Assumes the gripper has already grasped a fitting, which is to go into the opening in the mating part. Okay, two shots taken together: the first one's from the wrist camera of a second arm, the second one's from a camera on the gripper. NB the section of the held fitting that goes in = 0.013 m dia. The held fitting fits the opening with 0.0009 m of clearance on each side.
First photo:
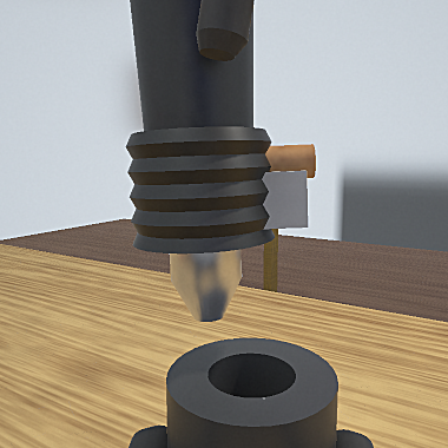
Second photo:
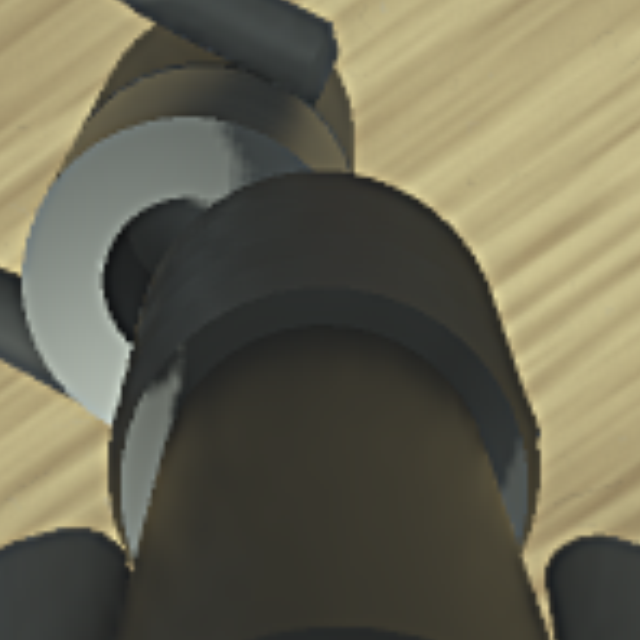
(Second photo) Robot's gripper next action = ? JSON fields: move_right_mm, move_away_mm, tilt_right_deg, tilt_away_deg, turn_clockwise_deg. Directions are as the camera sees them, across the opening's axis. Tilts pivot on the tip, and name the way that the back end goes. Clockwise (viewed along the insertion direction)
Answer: {"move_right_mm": -10.1, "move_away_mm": 5.1, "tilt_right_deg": -1, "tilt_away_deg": 2, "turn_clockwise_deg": 0}
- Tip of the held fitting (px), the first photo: [208, 316]
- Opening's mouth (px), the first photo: [251, 373]
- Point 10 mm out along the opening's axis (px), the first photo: [252, 316]
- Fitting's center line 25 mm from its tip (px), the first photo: [201, 181]
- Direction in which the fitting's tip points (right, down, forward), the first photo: [0.04, 0.99, 0.12]
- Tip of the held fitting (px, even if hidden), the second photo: [316, 273]
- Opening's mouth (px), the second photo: [190, 283]
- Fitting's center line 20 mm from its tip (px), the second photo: [320, 384]
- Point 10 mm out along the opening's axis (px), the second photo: [177, 336]
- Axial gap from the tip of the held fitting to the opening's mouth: 6.8 mm
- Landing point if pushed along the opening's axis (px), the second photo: [317, 240]
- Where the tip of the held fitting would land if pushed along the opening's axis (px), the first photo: [209, 351]
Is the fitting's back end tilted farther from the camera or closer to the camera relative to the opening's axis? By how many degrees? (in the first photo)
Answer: 1° farther
